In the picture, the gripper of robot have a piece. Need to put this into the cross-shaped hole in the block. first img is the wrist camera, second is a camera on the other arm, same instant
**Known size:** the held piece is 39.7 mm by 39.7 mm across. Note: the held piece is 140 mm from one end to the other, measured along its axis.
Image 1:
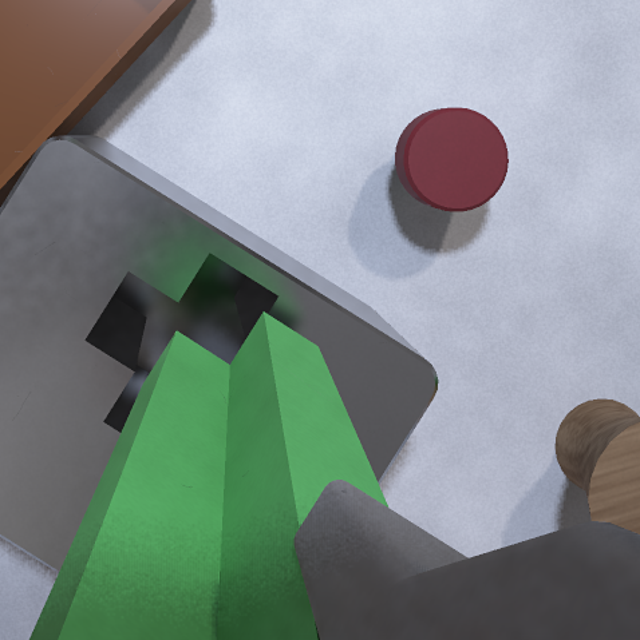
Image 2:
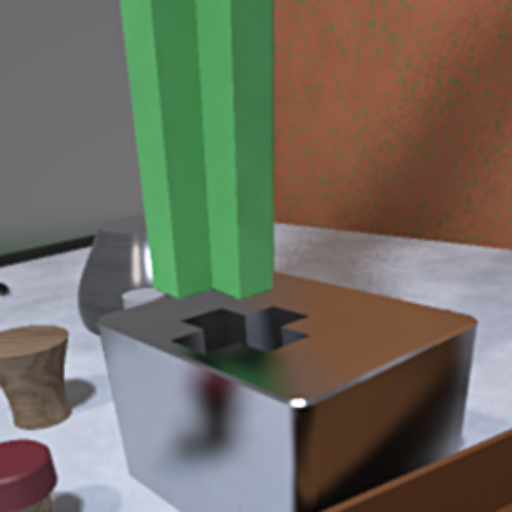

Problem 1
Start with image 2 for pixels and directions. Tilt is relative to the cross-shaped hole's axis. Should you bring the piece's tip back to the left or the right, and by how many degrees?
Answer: The right, 2.3°
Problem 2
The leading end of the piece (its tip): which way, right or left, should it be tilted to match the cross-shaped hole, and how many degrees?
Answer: Right, 2.3°
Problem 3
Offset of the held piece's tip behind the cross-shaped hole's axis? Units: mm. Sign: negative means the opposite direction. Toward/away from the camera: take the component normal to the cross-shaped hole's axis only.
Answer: 10.3
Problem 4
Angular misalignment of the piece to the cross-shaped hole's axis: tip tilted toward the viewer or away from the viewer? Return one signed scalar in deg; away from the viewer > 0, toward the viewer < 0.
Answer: 3.0
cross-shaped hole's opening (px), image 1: (191, 359)
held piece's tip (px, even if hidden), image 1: (240, 408)
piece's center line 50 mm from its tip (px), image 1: (240, 491)
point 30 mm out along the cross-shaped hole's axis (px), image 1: (191, 397)
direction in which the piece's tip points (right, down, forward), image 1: [0.05, 0.04, 1.00]
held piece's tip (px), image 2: (216, 282)
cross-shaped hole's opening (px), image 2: (242, 328)
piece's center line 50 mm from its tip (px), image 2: (206, 105)
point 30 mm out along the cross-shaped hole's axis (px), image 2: (234, 231)
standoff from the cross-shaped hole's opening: 12.6 mm
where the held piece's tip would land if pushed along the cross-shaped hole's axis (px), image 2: (219, 319)
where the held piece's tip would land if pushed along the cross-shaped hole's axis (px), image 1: (236, 391)
